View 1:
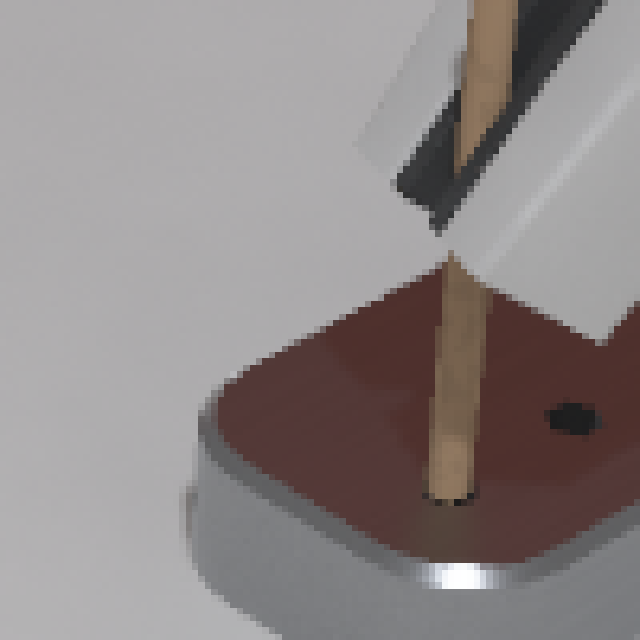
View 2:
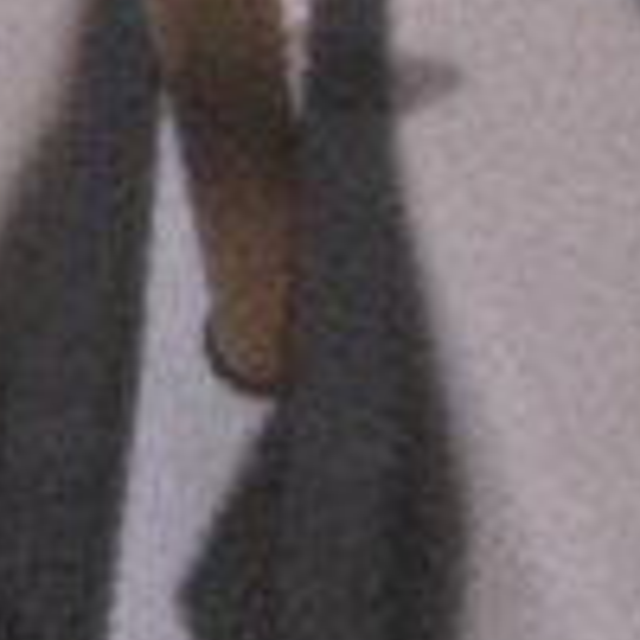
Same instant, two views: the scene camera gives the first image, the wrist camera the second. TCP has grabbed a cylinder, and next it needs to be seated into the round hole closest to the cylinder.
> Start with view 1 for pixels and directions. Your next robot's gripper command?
It's lined up and straight, so guide it straight in.
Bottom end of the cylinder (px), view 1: x=447, y=488
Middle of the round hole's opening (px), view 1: x=449, y=489
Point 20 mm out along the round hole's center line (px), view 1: x=468, y=302
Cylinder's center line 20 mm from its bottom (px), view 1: x=465, y=300
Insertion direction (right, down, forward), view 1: [-0.06, 0.74, 0.67]
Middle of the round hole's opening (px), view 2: x=266, y=335
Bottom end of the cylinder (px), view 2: x=267, y=330
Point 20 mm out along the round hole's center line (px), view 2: x=241, y=205
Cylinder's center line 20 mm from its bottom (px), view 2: x=246, y=199
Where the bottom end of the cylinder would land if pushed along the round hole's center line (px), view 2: x=267, y=331
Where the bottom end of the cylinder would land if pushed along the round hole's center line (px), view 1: x=447, y=489
